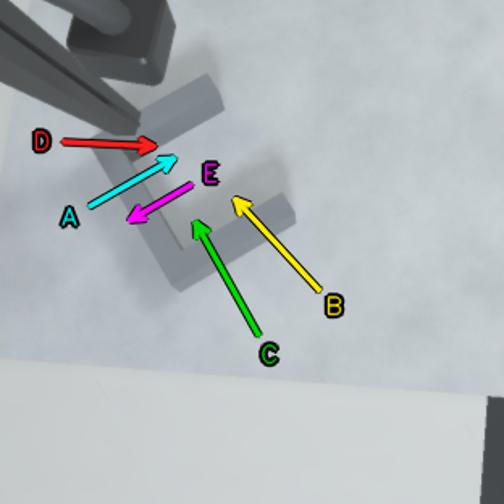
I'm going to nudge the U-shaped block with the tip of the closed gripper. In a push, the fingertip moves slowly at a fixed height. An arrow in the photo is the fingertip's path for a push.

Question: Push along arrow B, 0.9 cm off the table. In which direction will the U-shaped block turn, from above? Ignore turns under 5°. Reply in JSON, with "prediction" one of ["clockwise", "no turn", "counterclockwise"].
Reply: {"prediction": "counterclockwise"}
